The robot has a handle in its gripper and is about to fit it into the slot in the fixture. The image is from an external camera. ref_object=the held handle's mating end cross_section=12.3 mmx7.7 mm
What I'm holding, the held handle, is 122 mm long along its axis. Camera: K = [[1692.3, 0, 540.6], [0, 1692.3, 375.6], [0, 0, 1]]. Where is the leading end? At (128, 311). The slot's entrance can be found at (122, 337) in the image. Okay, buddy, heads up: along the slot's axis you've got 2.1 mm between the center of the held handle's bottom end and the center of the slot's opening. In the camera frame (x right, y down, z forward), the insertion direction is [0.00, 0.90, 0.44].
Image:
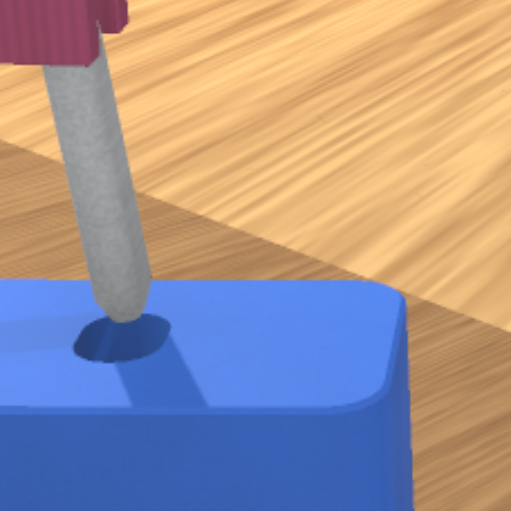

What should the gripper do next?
Swing the handle's top 5.0 degrees right, pivoting on its leading end. Move the handle 4.6 mm to the near side. Then guide it straight in.
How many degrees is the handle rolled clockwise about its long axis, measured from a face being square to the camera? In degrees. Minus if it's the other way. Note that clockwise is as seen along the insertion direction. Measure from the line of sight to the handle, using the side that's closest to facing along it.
17.4
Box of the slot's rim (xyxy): [73, 313, 170, 362]
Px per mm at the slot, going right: 6.8
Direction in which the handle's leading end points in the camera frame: [0.08, 0.88, 0.47]
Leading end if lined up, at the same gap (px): (121, 324)
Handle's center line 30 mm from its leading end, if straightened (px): (106, 123)
